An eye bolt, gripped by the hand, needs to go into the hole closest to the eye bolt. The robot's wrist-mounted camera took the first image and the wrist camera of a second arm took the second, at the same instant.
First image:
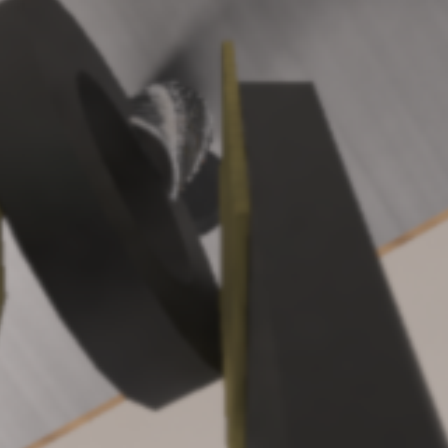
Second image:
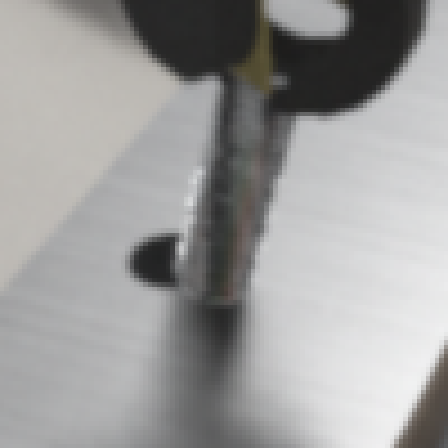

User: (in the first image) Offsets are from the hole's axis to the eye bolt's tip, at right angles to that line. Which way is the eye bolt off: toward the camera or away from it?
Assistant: Toward the camera, 6.3 mm.
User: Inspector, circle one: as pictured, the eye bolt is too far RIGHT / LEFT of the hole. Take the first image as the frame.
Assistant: Left
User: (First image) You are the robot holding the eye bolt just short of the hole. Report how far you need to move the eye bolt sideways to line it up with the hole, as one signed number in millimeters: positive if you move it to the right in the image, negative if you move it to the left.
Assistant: +1.1 mm
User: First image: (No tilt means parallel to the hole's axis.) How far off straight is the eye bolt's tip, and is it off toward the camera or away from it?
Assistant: 13°, away from the camera
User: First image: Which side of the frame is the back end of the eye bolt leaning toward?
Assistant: Left
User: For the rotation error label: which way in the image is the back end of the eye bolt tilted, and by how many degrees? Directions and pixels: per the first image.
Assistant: Left, 6°
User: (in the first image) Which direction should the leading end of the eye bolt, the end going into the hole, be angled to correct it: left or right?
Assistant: left
